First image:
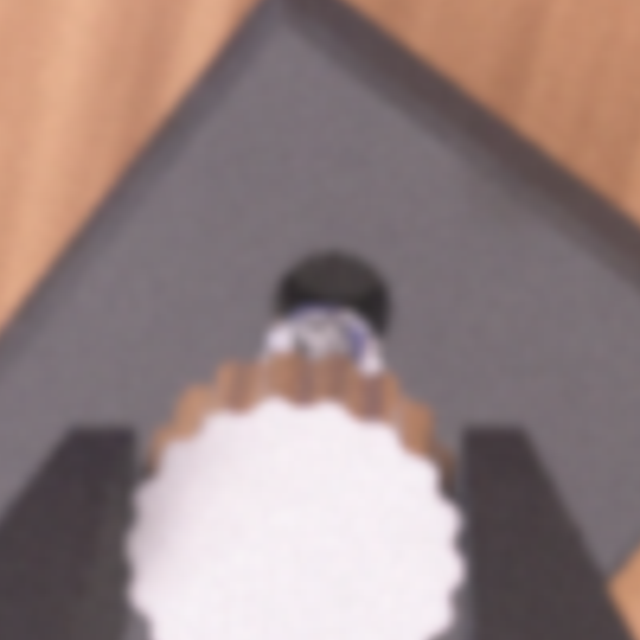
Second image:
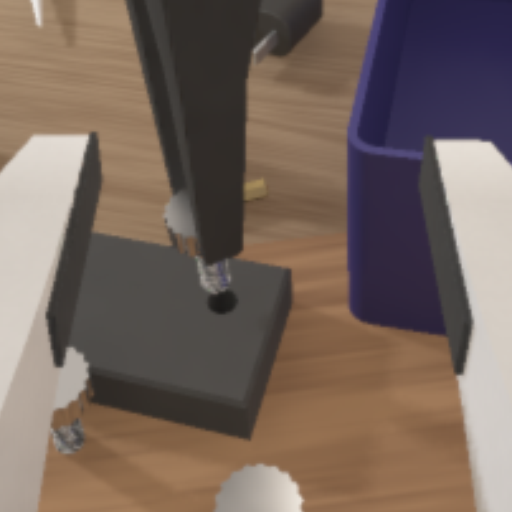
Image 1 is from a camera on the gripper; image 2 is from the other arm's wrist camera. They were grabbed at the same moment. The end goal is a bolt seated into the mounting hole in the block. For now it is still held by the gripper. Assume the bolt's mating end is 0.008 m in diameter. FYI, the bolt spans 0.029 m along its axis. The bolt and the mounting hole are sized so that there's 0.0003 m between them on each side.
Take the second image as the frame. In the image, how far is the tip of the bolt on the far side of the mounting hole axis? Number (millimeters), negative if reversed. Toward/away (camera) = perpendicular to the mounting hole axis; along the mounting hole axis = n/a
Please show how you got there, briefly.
The second image: leading end at (216, 281), mounting hole at (222, 301)
The first image: leading end at (321, 359), mounting hole at (332, 308)
Let g be the gap along the axis, d the offset away from the second image's camera, and s the offset to the right in the second image
s ≈ -0.9 mm
In the second image it looks 5.3 mm out along the axis: 0.62 g + 0.79 d = 5.3
In the first image it looks -0.4 mm across the axis (right is positive): -0.99 d + 0.16 s = -0.4
Solving: g = 8.2 mm, d = 0.3 mm
So: 0.3
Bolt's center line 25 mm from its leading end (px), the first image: (297, 529)
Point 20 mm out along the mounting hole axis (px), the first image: (323, 412)
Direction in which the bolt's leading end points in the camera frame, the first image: [0.03, -0.25, 0.97]
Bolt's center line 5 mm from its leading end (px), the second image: (213, 269)
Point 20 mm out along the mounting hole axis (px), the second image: (216, 253)
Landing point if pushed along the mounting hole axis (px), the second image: (219, 301)
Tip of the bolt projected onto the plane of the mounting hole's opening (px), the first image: (325, 319)
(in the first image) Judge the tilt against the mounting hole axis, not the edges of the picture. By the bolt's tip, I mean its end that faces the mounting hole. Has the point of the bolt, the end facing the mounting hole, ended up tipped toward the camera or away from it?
Toward the camera
